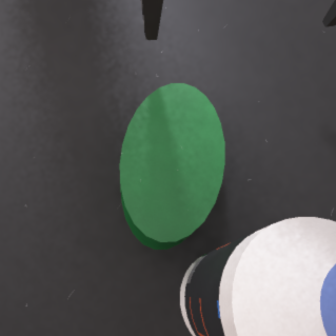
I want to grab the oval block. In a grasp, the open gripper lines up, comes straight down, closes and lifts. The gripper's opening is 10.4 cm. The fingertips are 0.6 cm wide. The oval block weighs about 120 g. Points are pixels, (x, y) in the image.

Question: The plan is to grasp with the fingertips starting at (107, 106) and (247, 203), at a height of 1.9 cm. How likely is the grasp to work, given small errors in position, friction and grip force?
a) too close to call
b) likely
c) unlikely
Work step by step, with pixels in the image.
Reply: Way in: clear.
The fingers overlap it by 1.2 cm from their tips.
Width at the pads: 6.4 cm
Once gripped, the pads press on it about 20° from head-on.
Weight: about 120 g
Center of mass: (169, 163), 0.7 cm horizontally from the middle of where it's gripped
The pads can hold that.
Answer: b
